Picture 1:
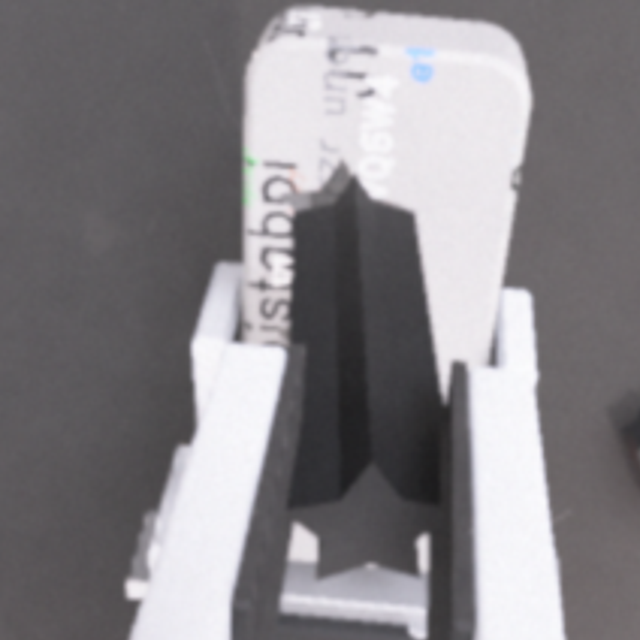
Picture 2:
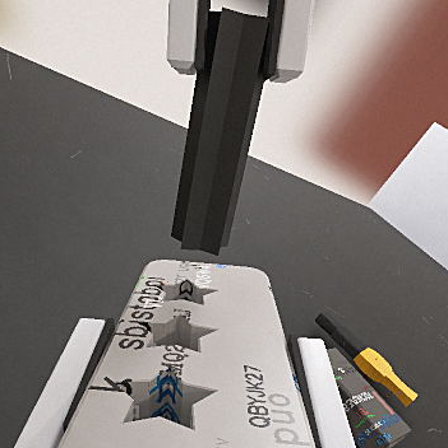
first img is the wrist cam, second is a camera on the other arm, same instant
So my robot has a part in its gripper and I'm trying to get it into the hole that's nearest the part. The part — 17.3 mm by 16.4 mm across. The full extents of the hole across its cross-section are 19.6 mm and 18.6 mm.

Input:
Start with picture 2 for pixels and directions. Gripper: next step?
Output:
Swing the part's tail end 6° to the left and 2° away from the viewer, pivoting on its leading end. Turn it 3° clockwise, as seen from its tail end. Shift the part 3.3 mm to the left and 5.7 mm toward the viewer. Then push it straight in.
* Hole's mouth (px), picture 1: (338,218)
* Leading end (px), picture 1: (354,227)
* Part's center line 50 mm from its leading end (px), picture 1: (367,478)
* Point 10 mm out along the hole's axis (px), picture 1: (332,250)
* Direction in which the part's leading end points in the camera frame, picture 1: [-0.05, -0.56, 0.83]
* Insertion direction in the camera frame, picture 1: [0.06, -0.52, 0.85]
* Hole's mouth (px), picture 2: (184,291)
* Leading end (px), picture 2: (199,244)
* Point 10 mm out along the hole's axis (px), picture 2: (186,259)
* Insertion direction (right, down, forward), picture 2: [-0.08, 0.91, 0.42]
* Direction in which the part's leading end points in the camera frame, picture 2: [-0.18, 0.88, 0.45]
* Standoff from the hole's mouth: 13.0 mm
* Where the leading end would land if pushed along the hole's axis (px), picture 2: (196,284)
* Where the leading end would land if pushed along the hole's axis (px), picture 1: (360,187)
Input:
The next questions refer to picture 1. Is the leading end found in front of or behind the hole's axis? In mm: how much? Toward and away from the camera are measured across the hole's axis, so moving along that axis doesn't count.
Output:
In front, 6.1 mm
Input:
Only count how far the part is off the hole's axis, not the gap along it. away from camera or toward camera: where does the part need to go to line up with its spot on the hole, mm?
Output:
away from camera, 6.1 mm
